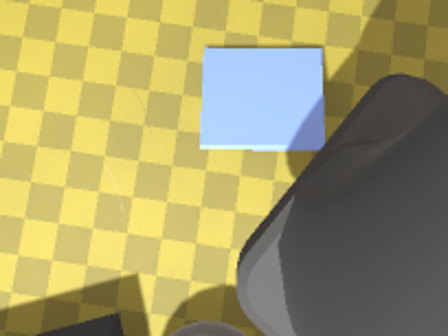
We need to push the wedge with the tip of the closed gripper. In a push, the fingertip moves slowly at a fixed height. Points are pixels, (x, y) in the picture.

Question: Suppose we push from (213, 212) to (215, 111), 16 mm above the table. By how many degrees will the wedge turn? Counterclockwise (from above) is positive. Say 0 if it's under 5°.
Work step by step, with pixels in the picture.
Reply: In the picture, it goes mostly up.
The center of mass is at (262, 109).
The push's line passes left of the center of mass.
Pushing up, left of the center of mass, turns it clockwise.
Answer: -36
